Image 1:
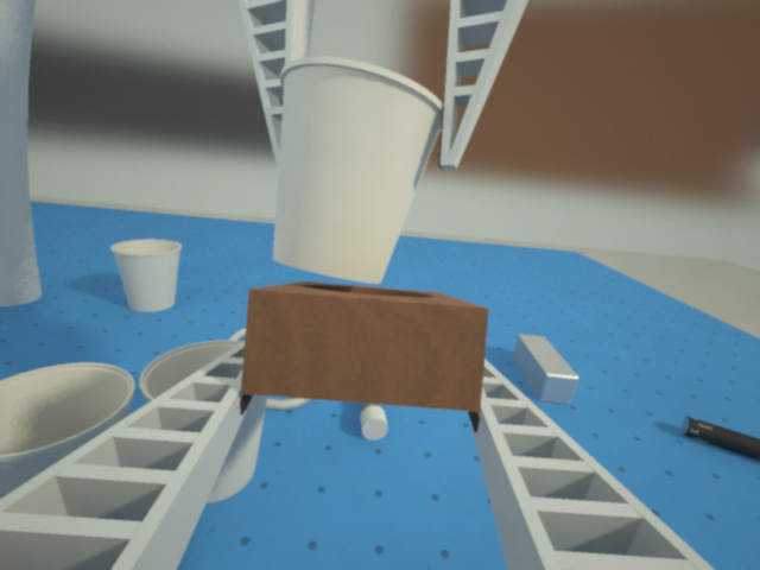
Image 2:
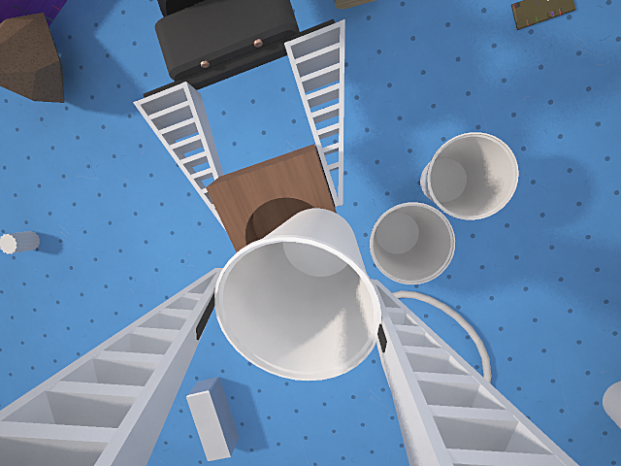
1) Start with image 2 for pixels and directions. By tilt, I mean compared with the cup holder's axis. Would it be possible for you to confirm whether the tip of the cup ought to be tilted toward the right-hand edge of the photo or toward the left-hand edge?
It ought to be tilted toward the left-hand edge.

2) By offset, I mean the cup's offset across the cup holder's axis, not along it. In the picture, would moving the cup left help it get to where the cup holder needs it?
Yes

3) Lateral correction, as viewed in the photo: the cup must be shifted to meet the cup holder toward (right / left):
Left
